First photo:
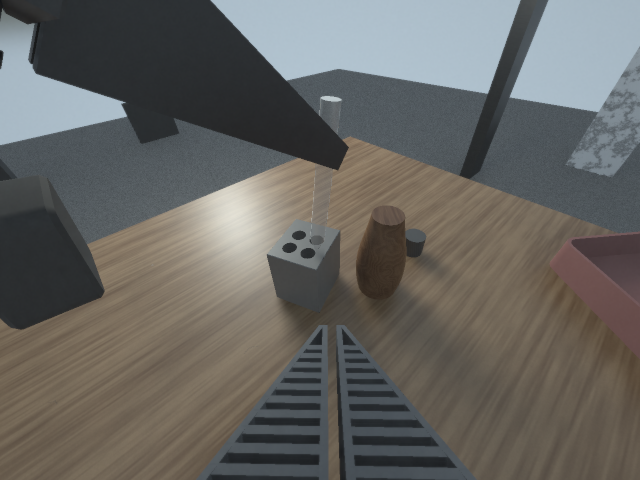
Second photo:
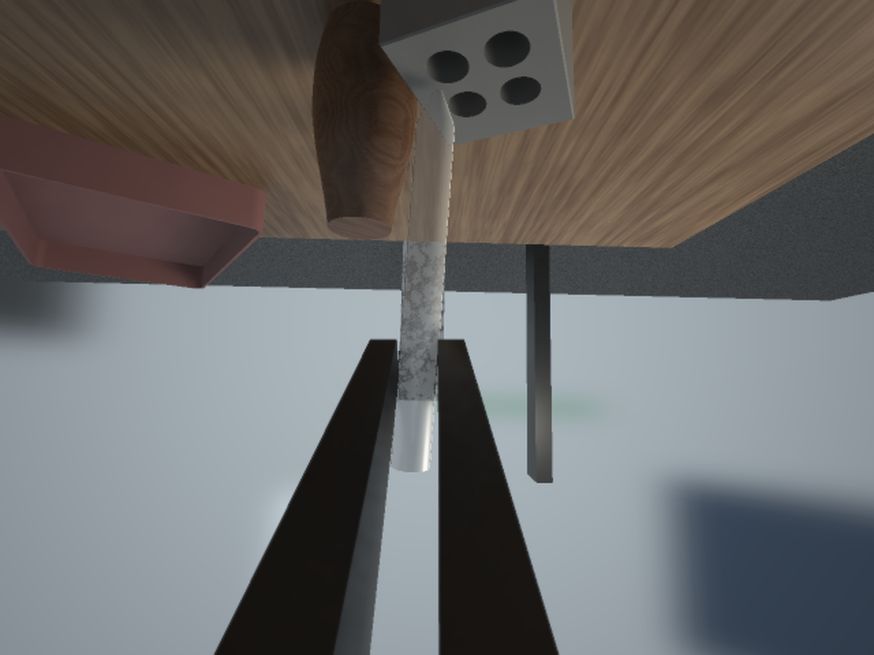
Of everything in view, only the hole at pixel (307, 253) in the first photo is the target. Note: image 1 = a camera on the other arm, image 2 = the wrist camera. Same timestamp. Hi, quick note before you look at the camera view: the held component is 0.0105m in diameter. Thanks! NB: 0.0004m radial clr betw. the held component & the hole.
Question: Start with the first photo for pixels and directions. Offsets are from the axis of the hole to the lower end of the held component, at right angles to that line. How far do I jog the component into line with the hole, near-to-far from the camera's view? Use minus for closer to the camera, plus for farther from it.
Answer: -2.2 mm

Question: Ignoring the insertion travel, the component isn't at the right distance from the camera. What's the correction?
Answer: Bring it closer to the camera.

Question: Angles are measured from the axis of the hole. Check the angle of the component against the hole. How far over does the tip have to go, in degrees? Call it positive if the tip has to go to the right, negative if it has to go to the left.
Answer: +7°

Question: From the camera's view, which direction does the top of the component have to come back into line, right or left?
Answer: Left

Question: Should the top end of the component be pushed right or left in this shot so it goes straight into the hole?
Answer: Left.

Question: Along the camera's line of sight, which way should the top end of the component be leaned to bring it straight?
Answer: Toward the camera

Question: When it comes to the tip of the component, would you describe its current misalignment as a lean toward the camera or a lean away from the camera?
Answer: Toward

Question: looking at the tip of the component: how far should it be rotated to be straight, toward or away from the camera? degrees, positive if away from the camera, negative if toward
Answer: +2°

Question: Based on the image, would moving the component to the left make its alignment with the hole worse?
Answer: No

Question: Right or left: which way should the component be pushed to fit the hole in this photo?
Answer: It should be pushed to the left.
